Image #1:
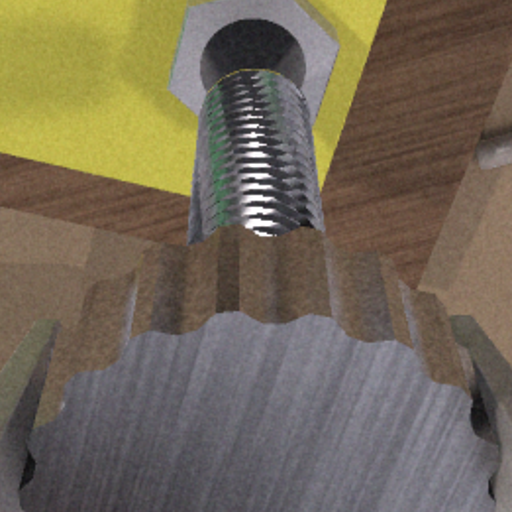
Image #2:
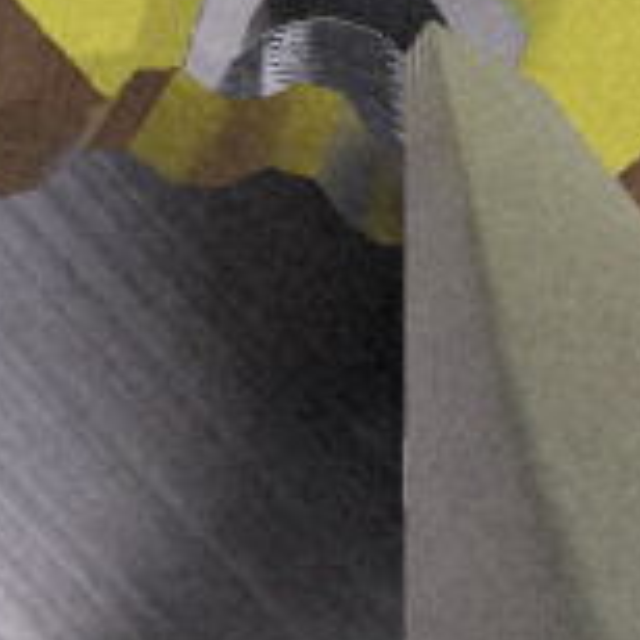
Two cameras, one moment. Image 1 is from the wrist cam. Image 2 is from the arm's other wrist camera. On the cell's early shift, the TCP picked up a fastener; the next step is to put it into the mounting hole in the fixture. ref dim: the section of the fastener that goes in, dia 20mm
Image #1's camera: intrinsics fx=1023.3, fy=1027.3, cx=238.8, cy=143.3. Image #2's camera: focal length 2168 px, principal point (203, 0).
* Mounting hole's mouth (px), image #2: (347, 66)

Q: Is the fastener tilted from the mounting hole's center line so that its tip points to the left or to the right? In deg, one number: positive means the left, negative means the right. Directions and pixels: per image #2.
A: 0

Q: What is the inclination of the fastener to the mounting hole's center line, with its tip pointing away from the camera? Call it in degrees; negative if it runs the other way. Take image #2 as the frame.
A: 0
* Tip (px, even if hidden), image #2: (324, 125)
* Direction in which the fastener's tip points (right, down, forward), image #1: [0.01, -0.45, 0.89]

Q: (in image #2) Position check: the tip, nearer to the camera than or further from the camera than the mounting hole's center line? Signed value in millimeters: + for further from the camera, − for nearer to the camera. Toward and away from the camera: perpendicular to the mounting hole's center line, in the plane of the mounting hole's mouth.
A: 0.0
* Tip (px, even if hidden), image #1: (254, 117)
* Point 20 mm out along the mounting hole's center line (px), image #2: (329, 123)
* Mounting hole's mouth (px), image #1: (252, 68)
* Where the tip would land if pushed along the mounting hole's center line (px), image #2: (344, 65)
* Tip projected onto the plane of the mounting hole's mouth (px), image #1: (253, 70)
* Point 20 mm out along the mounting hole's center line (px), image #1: (254, 112)
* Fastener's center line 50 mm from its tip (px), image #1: (256, 278)

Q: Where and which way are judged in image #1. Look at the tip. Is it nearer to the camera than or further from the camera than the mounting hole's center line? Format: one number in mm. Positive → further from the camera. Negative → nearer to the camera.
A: 0.4
